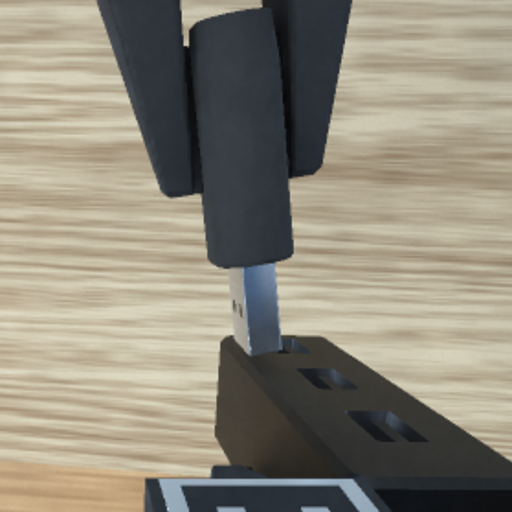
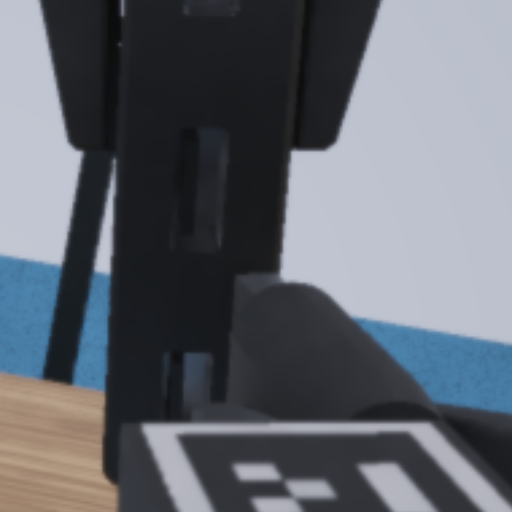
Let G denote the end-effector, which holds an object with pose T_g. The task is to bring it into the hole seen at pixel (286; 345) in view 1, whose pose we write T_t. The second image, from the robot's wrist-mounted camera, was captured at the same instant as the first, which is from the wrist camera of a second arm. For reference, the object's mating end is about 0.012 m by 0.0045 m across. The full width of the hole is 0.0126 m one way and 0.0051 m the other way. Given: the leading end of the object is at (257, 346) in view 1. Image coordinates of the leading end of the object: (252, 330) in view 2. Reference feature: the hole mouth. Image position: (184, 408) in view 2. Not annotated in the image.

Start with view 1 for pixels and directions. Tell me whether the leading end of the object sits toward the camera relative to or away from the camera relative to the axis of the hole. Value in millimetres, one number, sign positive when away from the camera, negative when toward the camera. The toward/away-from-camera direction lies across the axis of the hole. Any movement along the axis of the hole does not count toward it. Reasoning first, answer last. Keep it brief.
View 1: tip at (257, 346), hole at (286, 345)
View 2: tip at (252, 330), hole at (184, 408)
Let g be the gap along the axis, d the offset away from view 1's camera, and s the offset to the right in view 1
s ≈ -4.0 mm
In view 1 it looks -0.3 mm out along the axis: 0.99 g + 0.17 d = -0.3
In view 2 it looks -7.5 mm out along the axis: 0.35 g + 0.88 d - 0.31 s = -7.5
Solving: g = 1.5 mm, d = -10.5 mm
=> -10.5

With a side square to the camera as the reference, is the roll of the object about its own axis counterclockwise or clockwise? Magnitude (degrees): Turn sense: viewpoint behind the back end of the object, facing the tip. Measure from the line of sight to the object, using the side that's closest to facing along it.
Counterclockwise, 10°

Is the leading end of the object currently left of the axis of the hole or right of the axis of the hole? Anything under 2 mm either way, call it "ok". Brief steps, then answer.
Tip at (257, 346), hole at (286, 345)
Gap along the axis ≈ 1.6 mm
Pushed straight in, it lands at (256, 357)
Its miss has a component of 28.4 px left
Scale that way ≈ 7.03 px/mm
Offset = 28.4 / 7.03 = 4.0 mm
=> Left

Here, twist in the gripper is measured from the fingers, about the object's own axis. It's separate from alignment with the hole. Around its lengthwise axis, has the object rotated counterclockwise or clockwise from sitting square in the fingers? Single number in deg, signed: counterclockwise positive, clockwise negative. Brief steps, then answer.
Across its tip, its midline runs from (241, 348) to (273, 343)
Square in the fingers, that would run from (241, 348) to (273, 343)
So it's rolled about 0°
=> 0

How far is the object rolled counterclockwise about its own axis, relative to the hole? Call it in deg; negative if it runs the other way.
0
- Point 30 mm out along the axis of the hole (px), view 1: (304, 131)
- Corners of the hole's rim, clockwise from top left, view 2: (163, 351), (213, 353), (205, 464), (157, 461)
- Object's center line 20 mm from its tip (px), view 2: (305, 398)
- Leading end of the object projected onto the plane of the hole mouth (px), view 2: (251, 325)

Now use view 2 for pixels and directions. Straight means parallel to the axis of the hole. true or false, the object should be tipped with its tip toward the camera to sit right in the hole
false

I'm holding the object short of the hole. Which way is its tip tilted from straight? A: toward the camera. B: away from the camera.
A
